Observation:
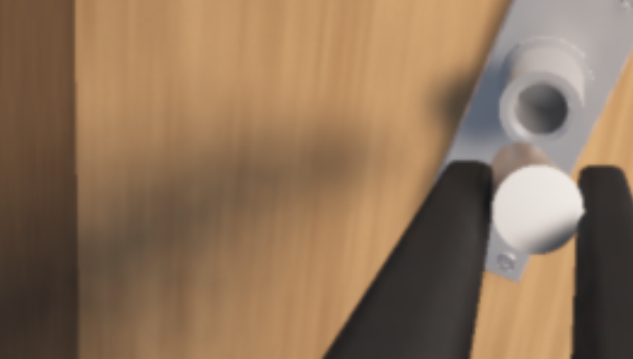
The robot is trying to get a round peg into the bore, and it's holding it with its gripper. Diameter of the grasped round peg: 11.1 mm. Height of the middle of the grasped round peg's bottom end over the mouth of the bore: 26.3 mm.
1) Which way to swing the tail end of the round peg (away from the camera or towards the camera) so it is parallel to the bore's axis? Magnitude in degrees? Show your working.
If it were straight, the round peg would be seen about 24° from end-on
It's seen about 6° from end-on
Its tail end leans 24 - 6 = 18° towards the camera, so its tip points away from the camera
Answer: 18° away
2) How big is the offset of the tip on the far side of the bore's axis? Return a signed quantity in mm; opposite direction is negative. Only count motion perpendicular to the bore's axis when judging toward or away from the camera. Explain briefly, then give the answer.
Tip at [520, 172], bore at [541, 111]
Gap along the axis ≈ 26.3 mm
Pushed straight in, it lands at [529, 122]
Its miss has a component of 12.9 px away from the camera
Scale that way ≈ 4.51 px/mm
Offset = 12.9 / 4.51 = 2.9 mm
Answer: 2.9
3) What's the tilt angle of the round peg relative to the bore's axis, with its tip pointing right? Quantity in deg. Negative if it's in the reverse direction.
-4
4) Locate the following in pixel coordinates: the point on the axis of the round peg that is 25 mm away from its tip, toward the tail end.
[527, 187]
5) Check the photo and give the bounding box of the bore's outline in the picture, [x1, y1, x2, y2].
[513, 85, 568, 137]
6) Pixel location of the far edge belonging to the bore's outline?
[536, 136]
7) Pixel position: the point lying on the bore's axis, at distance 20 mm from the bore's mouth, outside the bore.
[535, 147]
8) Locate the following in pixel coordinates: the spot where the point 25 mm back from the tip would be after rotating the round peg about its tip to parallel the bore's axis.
[508, 236]
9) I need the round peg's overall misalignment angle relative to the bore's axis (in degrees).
19
